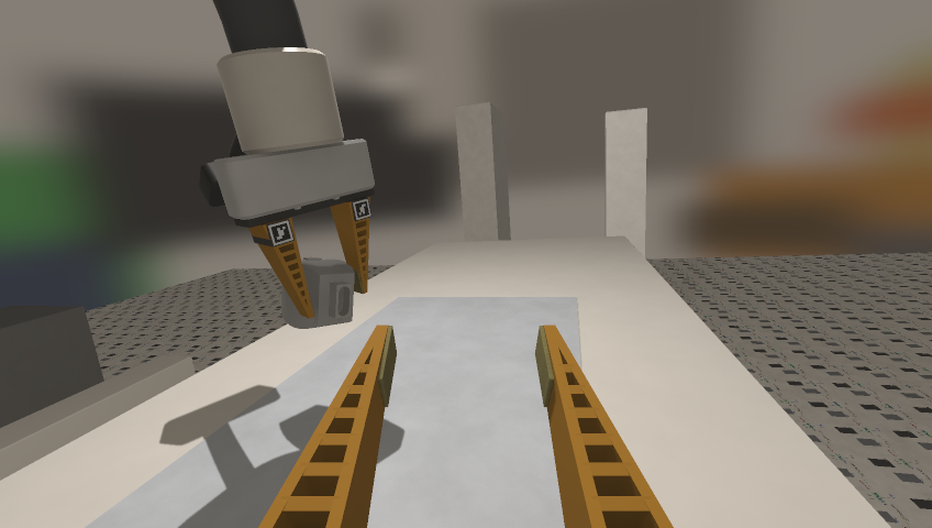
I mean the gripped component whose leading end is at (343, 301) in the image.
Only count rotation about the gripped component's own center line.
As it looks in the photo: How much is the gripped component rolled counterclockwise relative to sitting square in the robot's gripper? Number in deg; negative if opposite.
-18

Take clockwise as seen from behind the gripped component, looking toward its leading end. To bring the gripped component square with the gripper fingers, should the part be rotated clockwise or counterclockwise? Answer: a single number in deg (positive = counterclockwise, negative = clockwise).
-18

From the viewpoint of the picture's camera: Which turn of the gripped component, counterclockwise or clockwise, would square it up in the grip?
counterclockwise
